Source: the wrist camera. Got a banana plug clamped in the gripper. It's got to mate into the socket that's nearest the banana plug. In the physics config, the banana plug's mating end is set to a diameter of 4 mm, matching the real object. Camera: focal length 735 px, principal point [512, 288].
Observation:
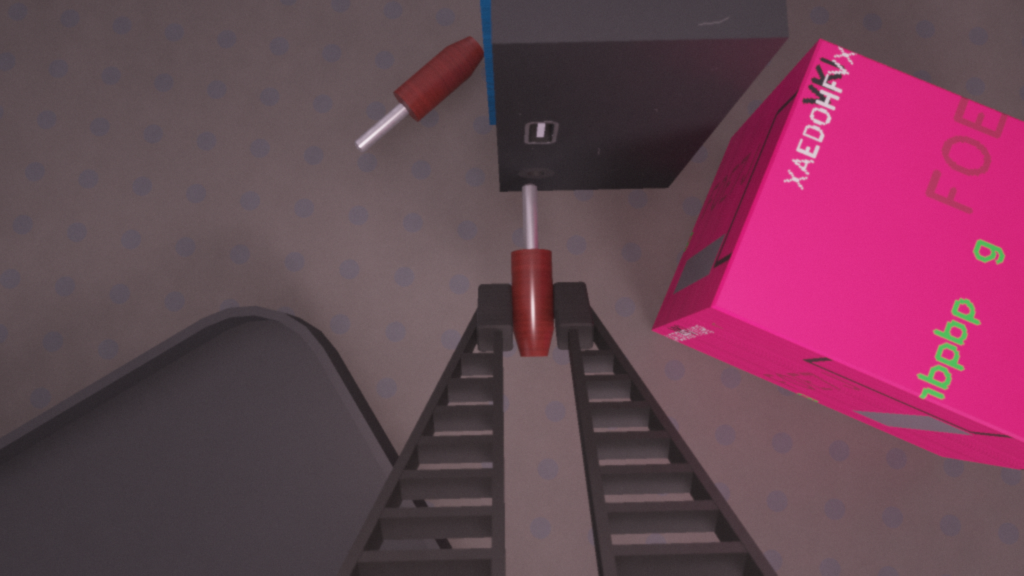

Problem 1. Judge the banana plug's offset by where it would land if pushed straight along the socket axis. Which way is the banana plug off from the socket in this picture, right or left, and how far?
Left, 2 mm

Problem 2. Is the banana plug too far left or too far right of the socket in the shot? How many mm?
Left, 2 mm

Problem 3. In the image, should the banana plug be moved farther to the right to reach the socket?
Yes

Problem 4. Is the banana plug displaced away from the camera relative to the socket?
Yes

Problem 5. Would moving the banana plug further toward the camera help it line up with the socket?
Yes

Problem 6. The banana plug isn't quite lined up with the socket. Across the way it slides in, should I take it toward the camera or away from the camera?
toward
